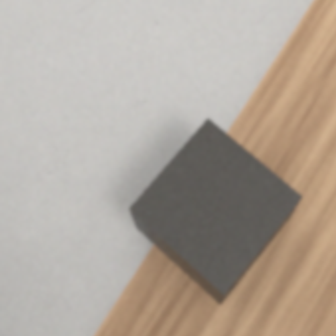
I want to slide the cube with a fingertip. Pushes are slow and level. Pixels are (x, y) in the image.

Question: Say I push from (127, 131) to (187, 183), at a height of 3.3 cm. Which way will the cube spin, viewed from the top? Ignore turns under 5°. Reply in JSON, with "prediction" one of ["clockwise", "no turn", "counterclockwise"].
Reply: {"prediction": "no turn"}
